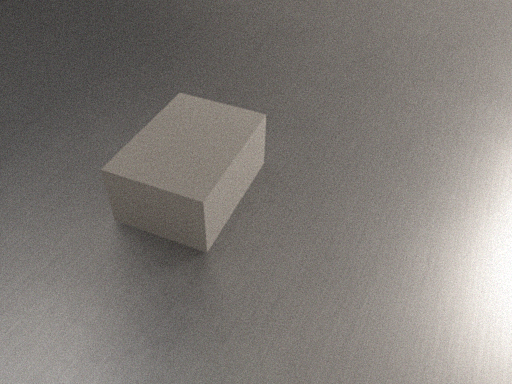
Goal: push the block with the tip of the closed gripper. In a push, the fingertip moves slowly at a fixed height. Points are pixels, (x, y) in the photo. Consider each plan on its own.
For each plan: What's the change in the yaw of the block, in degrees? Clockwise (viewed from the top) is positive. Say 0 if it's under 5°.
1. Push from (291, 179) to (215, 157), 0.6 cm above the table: -23
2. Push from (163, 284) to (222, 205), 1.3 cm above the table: -17
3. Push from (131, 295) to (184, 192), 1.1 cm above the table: 0
